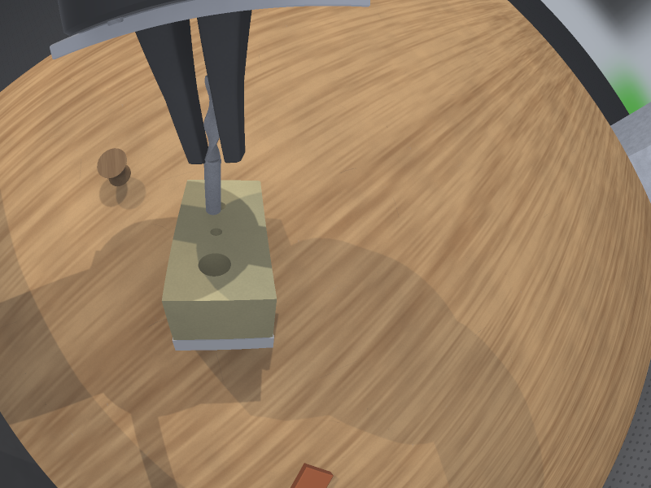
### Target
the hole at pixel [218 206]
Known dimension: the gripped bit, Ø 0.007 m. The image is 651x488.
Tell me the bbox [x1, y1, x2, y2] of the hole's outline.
[210, 201, 225, 210]
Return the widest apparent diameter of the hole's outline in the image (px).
15
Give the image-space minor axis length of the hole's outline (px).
9
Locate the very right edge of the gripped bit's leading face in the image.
[219, 210]
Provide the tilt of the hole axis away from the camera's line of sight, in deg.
56.7
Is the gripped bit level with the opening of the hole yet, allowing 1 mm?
no
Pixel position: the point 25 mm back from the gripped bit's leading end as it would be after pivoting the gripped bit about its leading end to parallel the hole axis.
[213, 160]
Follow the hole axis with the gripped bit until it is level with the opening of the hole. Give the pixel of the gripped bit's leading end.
[213, 217]
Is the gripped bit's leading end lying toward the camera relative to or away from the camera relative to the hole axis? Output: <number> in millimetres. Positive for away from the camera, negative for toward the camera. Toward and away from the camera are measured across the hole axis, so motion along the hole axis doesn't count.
-9.7
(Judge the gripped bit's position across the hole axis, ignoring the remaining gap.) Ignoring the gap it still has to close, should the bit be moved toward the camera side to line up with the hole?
No
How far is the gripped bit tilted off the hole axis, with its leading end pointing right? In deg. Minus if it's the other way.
0.5
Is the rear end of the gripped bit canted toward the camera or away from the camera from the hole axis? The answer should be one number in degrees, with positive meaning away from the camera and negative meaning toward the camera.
-9.6
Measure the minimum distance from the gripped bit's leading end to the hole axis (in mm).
10.0
